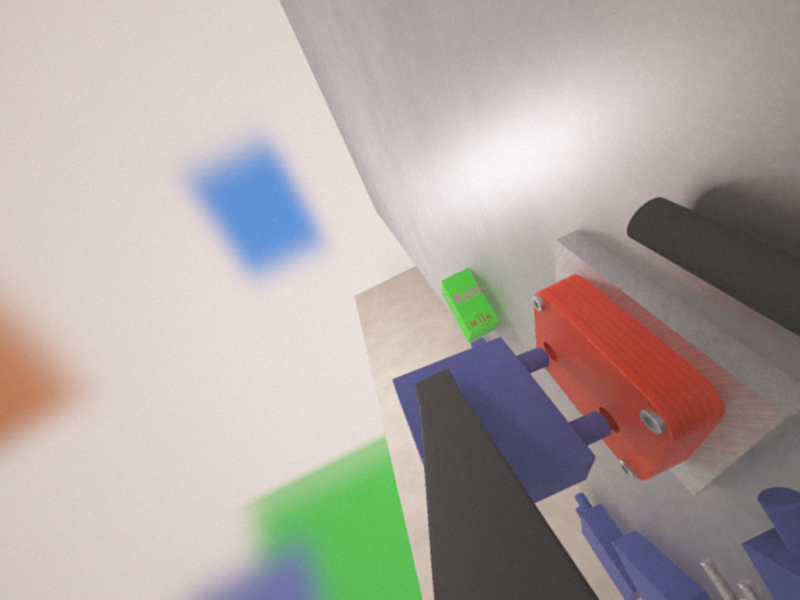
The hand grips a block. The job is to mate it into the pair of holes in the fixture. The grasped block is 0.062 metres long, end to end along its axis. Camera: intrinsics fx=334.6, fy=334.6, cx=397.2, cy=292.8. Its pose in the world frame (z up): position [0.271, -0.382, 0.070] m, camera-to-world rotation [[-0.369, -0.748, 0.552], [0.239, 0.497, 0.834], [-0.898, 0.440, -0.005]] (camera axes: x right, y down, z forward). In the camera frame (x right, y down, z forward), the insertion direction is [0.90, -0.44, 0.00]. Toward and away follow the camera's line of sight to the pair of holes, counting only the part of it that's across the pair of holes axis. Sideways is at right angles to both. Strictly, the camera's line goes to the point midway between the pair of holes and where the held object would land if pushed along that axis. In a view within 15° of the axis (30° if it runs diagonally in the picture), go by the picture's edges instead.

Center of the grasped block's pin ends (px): [570, 386]
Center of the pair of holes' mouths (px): [577, 382]
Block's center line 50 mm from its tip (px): [449, 437]
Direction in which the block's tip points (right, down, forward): [0.93, -0.33, 0.12]
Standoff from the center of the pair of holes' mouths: 2.9 mm
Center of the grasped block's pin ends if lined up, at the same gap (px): [570, 386]
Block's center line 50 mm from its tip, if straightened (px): [451, 444]
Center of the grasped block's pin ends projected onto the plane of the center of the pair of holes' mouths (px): [577, 382]
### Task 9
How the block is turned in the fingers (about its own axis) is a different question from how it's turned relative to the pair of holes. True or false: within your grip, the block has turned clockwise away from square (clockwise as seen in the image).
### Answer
True
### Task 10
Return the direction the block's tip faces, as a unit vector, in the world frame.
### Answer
[-0.03, 0.16, -0.99]
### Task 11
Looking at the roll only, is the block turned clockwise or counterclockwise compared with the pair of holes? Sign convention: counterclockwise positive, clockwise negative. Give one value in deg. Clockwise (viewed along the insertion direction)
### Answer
2.3
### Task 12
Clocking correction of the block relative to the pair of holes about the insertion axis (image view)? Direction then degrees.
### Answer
CW 2.3 deg
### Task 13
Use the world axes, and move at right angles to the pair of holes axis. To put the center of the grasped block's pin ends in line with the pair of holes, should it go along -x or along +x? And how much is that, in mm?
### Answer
+x, 0.1 mm
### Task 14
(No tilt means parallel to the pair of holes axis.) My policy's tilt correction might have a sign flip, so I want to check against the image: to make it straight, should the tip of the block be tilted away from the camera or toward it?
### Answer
The tip should be tilted toward the camera.
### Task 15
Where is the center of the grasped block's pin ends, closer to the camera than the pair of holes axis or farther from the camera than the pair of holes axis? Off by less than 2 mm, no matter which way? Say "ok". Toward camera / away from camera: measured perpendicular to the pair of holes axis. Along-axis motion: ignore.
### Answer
ok
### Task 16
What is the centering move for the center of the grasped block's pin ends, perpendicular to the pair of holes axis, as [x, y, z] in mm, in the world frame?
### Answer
[0.1, 0.0, 0.0]
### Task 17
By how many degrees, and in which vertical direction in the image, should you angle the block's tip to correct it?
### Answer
2.9° up
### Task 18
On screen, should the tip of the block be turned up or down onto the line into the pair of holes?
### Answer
up
